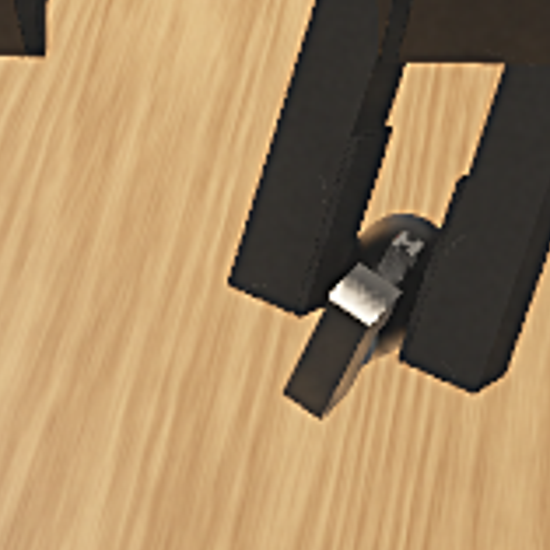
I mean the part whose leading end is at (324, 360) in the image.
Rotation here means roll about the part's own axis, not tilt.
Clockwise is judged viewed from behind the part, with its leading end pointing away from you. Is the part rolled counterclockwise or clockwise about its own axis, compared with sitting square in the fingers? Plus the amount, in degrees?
13° counterclockwise
